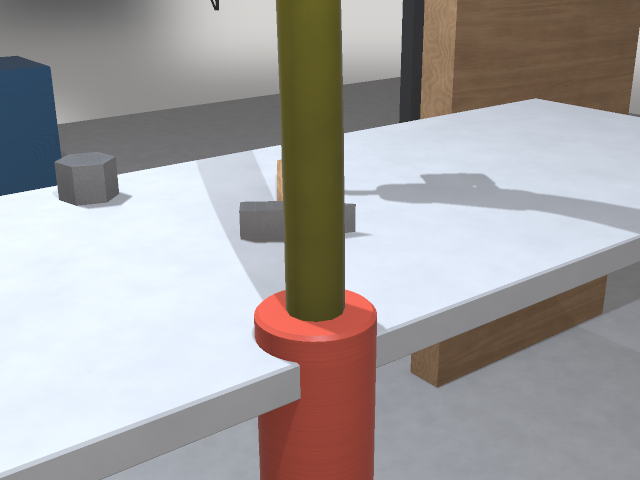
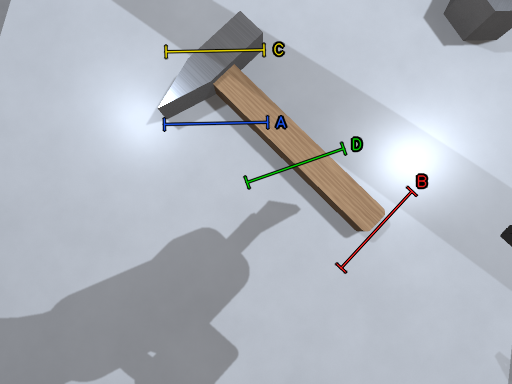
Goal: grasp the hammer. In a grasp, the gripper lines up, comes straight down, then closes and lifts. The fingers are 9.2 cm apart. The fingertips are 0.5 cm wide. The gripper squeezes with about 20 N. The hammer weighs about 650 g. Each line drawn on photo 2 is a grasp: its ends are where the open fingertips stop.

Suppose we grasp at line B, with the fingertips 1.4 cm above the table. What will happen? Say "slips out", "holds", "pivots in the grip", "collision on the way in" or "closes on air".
closes on air

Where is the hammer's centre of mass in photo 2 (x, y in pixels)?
(224, 72)
